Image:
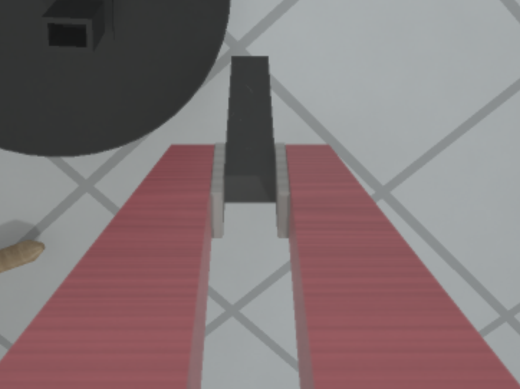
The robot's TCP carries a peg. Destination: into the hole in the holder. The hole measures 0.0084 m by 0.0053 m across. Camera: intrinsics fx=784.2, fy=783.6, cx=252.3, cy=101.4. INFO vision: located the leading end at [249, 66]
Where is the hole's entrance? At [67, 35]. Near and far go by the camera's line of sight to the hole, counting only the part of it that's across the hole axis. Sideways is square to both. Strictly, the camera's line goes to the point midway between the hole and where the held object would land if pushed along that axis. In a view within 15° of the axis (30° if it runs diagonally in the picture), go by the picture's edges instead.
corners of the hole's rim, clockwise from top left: [47, 23], [86, 24], [87, 47], [48, 45]
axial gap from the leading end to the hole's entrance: 6.1 mm
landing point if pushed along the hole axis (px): [249, 57]
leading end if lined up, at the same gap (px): [61, 43]
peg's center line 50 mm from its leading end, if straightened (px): [250, 175]
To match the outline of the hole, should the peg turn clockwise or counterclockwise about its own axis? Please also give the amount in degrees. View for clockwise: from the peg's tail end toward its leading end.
clockwise, 2.5°
